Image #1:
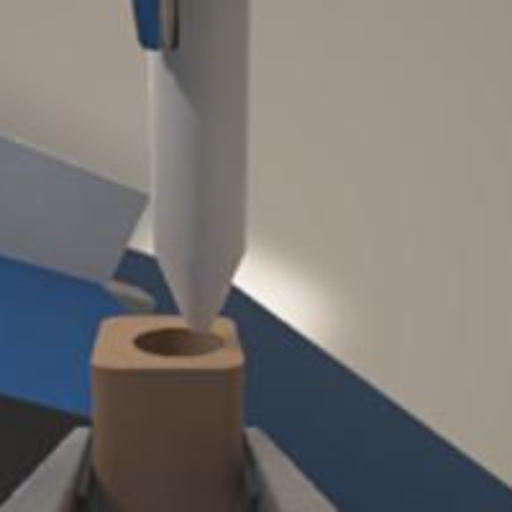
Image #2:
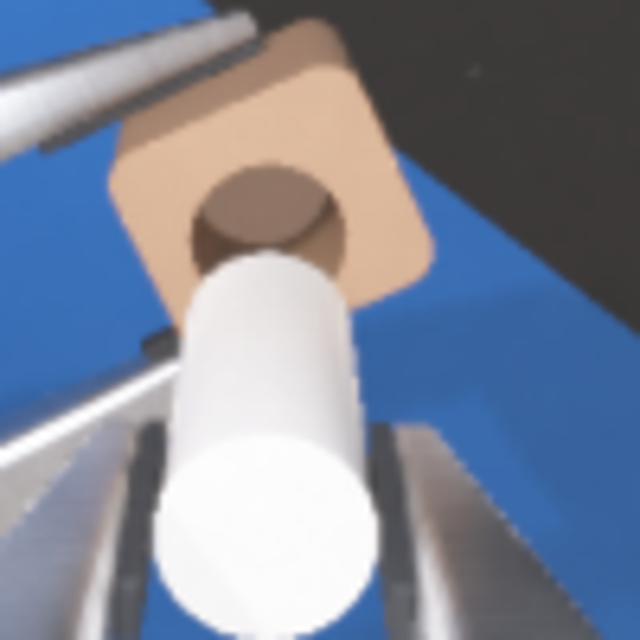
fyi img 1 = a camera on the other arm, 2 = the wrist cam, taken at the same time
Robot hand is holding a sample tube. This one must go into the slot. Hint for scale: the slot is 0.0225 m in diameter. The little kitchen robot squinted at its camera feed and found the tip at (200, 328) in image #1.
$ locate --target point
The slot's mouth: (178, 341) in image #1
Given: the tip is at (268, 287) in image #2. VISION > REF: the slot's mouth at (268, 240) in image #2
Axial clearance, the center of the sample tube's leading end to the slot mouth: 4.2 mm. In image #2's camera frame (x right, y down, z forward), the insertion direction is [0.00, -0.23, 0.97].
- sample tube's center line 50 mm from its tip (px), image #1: (199, 112)
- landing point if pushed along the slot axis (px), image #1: (200, 345)
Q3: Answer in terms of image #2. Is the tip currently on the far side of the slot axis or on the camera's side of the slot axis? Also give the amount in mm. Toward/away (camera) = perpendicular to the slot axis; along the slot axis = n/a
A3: far side, 5.7 mm
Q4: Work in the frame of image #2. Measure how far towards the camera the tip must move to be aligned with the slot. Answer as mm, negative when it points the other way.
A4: 5.7
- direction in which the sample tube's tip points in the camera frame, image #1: [0.02, 0.96, 0.29]
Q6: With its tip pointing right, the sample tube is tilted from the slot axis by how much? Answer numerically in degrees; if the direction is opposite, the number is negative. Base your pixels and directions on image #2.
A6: 2
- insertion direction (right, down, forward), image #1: [0.00, 0.97, 0.26]
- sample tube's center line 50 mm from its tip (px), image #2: (266, 420)
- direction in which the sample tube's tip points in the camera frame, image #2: [0.04, -0.23, 0.97]
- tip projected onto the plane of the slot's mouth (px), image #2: (267, 278)
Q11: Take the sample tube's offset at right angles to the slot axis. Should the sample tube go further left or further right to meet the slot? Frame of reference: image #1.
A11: left
